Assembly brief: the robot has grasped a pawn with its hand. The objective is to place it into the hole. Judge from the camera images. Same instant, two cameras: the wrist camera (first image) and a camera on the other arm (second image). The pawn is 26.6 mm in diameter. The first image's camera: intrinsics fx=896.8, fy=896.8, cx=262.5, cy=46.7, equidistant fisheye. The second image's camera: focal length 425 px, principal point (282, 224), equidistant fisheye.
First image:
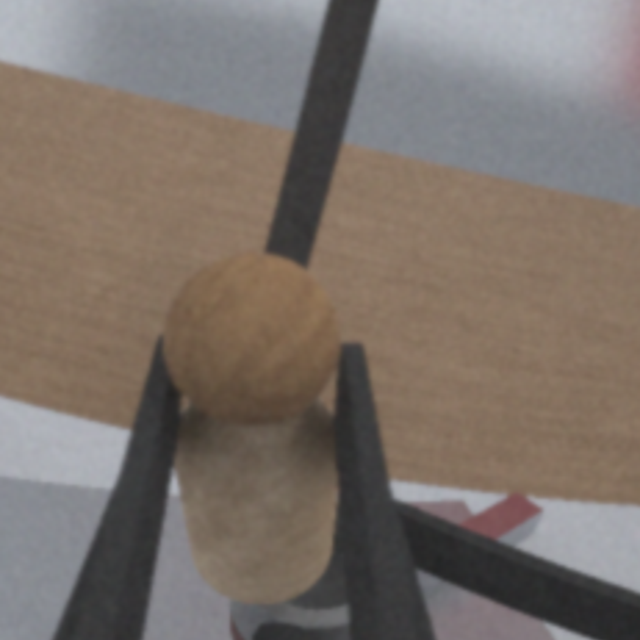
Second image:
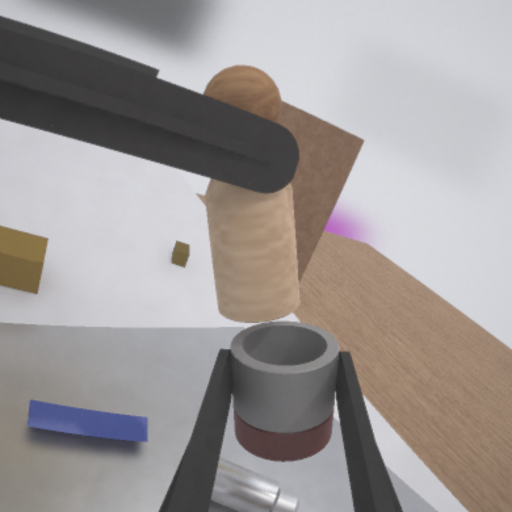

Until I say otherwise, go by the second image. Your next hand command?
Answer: Swing the pawn's rear end 4.8 degrees right, pivoting on its leading end. Shift the pawn 8 mm right and 8 mm toward the camera. Then slide it straight in.
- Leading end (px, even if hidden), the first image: (261, 542)
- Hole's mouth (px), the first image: (316, 552)
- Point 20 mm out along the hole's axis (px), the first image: (324, 501)
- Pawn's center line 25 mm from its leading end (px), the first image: (258, 480)
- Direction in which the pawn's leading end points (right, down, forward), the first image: [0.02, 0.84, 0.54]
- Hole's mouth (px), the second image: (284, 343)
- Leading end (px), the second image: (258, 305)
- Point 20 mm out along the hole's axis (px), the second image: (285, 285)
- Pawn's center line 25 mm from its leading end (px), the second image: (251, 231)
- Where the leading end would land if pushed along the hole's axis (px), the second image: (259, 331)
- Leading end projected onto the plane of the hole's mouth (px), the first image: (259, 565)
